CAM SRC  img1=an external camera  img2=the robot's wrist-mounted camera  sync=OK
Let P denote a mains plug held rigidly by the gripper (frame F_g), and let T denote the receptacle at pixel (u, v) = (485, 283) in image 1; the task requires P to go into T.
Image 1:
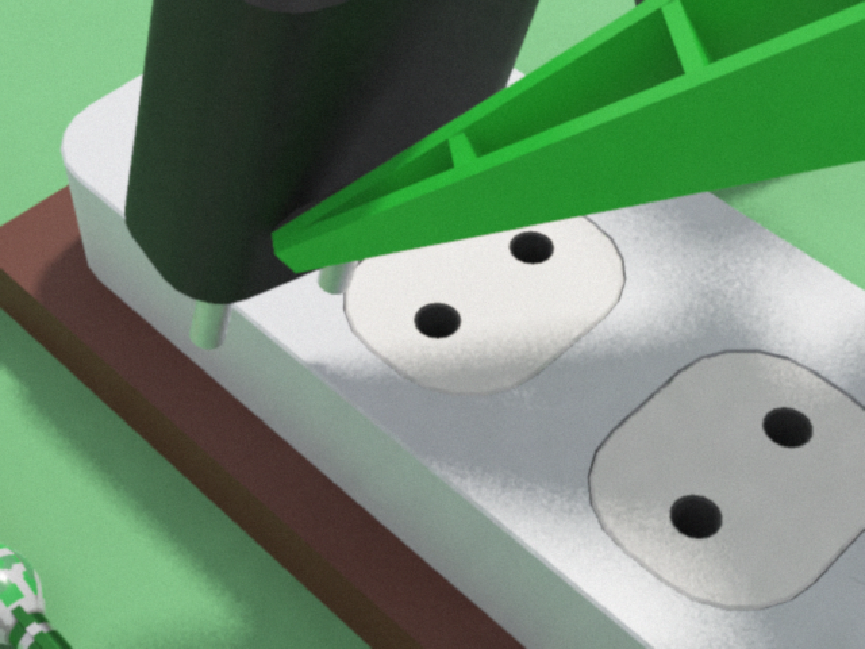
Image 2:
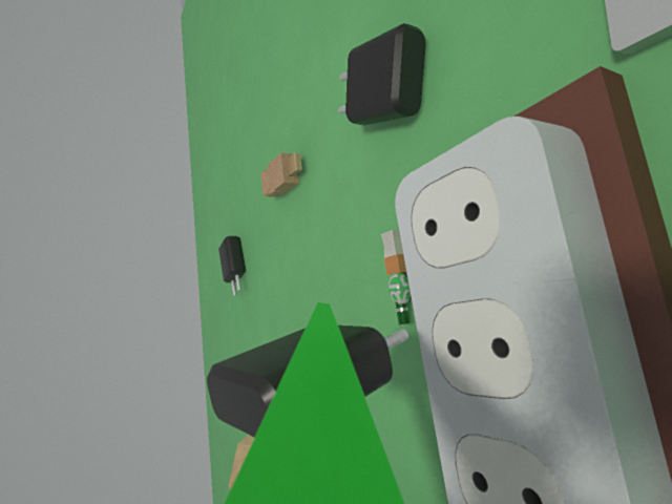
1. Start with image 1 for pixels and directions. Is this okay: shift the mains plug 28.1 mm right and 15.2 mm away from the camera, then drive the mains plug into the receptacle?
No. Tilt the mains plug's rear end 13° left, pivoting on its tip. Turn it 8° counterclockwise, as seen from its rear end. Then make that move, and push it straight in.

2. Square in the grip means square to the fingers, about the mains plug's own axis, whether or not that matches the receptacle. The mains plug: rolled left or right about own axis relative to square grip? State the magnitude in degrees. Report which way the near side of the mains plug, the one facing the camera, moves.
Right, 28°
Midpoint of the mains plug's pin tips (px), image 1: (271, 310)
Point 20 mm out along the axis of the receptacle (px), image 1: (491, 179)
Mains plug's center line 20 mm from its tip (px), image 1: (300, 202)
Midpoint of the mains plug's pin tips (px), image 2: (385, 332)
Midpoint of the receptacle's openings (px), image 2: (475, 348)
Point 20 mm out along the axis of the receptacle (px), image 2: (432, 359)
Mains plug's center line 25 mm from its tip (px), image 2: (337, 356)
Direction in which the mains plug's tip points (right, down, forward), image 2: [0.73, -0.19, 0.66]
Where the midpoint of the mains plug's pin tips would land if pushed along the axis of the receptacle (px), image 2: (410, 328)
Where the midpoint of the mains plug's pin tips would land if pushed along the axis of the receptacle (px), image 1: (278, 373)

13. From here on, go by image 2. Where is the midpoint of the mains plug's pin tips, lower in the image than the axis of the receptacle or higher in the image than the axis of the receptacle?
Higher

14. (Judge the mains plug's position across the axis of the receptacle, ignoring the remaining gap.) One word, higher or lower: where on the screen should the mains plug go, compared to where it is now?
lower
